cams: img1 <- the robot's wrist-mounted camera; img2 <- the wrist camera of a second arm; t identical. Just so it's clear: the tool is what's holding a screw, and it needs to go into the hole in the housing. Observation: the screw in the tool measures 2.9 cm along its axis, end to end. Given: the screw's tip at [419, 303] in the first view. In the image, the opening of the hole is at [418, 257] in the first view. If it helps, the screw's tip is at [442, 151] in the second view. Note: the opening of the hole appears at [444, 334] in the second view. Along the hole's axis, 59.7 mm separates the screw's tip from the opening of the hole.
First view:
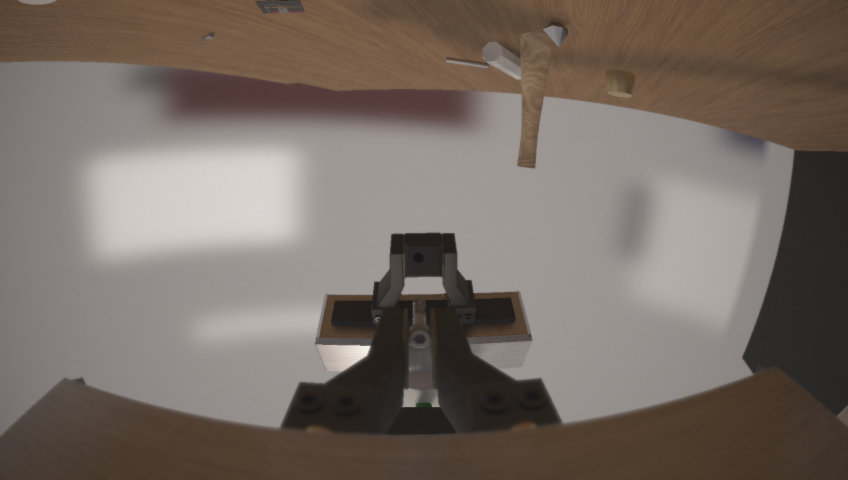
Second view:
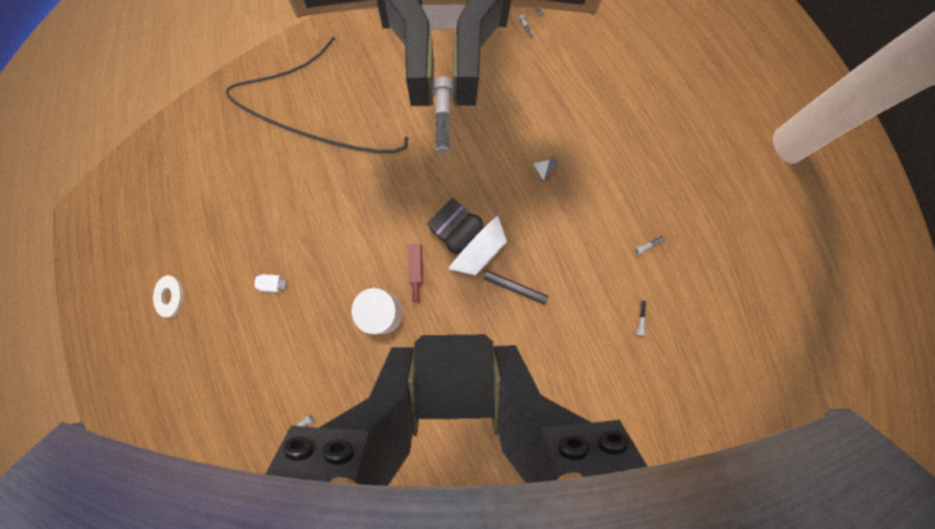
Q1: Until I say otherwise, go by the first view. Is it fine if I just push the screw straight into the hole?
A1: Yes. It's lined up and straight, so slide it straight in.
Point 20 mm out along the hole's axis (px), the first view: [419, 269]
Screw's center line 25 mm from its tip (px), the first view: [419, 333]
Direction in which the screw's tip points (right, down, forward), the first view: [-0.02, -0.26, 0.97]
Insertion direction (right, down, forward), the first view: [-0.02, -0.26, 0.97]
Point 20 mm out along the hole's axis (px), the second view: [443, 269]
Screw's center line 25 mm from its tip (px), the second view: [442, 90]
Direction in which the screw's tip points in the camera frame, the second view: [0.02, 0.98, -0.17]
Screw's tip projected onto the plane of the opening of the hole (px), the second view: [443, 334]
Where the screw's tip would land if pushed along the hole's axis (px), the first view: [418, 258]
